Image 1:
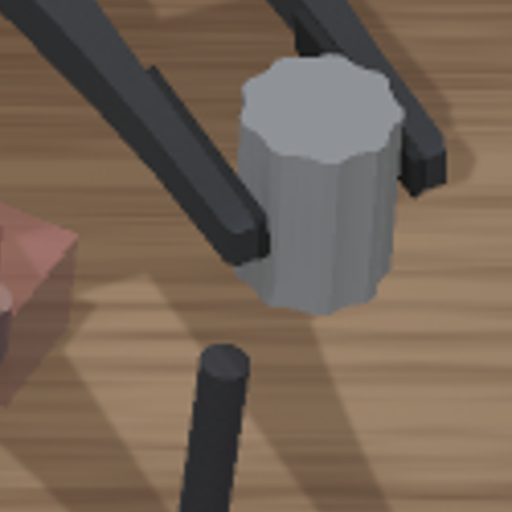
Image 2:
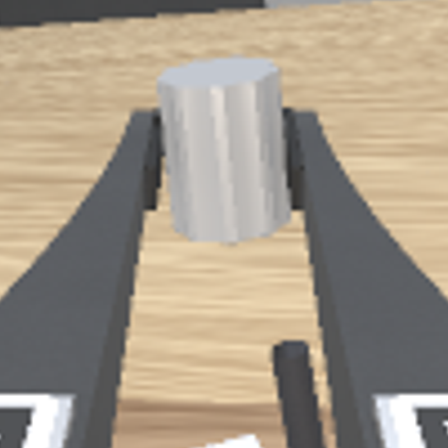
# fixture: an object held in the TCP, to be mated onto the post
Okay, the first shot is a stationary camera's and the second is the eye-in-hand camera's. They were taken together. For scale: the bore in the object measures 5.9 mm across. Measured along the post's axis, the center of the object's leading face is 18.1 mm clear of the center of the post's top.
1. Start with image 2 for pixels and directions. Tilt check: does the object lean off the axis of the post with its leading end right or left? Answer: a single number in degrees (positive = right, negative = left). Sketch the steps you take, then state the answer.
Leading end at (232, 222)
20 mm back along its center line: (218, 85)
If it were straight, that would be at (207, 87)
The difference has a component of 11.8 px right
At about 7.35 px/mm, that's 11.8 / 7.35 = 1.6 mm
Its top leans asin(1.6 / 20) = 5° that way, so its leading end points left
Final answer: -5
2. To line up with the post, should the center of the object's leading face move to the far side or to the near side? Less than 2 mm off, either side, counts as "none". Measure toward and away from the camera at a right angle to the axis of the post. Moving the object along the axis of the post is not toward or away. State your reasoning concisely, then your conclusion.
Image 2: leading end at (232, 222), post at (289, 348)
Image 1: leading end at (310, 261), post at (225, 361)
Let g be the gap along the axis, d the offset away from image 2's camera, and s the offset to the right in image 2
s ≈ -4.7 mm
In image 2 it looks 18.9 mm out along the axis: 0.89 g + 0.45 d + 0.01 s = 18.9
In image 1 it looks 11.8 mm out along the axis: 0.73 g - 0.55 d - 0.4 s = 11.8
Solving: g = 18.2 mm, d = 6.1 mm
Final answer: Near side
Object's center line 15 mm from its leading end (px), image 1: (317, 157)
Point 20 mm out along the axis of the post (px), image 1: (244, 223)
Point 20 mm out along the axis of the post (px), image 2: (266, 219)
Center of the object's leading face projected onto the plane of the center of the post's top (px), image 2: (253, 336)
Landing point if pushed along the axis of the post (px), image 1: (291, 385)
